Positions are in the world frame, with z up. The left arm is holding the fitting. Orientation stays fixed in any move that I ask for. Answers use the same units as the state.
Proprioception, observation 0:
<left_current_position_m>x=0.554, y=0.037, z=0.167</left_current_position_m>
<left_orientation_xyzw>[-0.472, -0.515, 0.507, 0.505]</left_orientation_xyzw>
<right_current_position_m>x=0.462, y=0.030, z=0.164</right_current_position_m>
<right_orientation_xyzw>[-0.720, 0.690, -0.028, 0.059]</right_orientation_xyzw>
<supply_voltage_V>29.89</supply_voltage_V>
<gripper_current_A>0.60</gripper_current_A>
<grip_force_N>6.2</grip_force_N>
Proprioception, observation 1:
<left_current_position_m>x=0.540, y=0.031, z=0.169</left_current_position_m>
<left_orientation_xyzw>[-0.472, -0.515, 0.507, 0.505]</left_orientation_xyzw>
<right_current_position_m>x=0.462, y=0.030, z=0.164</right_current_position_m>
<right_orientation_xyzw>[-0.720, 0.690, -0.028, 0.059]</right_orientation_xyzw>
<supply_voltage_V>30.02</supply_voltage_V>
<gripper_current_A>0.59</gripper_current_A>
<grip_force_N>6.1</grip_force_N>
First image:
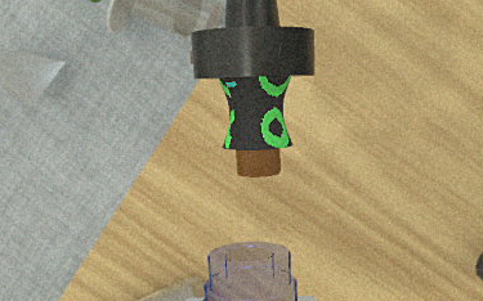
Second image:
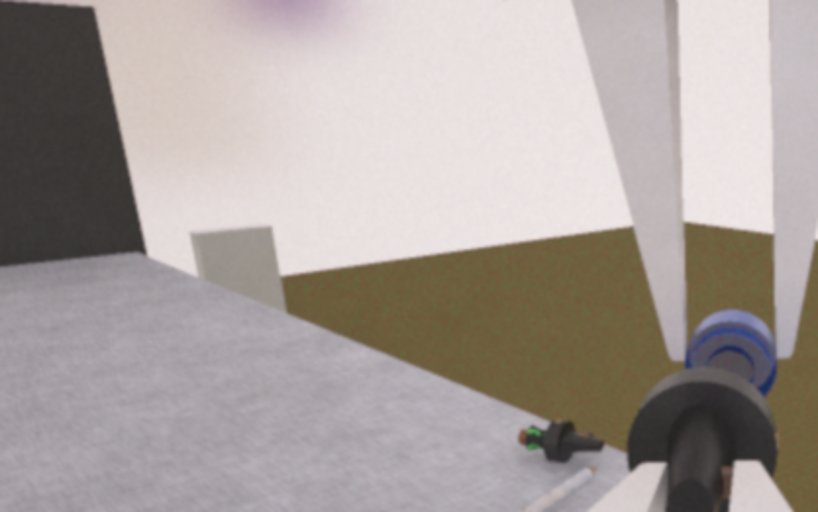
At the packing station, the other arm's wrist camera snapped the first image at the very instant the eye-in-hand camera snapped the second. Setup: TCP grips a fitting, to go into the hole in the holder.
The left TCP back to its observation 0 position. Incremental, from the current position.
x=0.014, y=0.006, z=-0.002
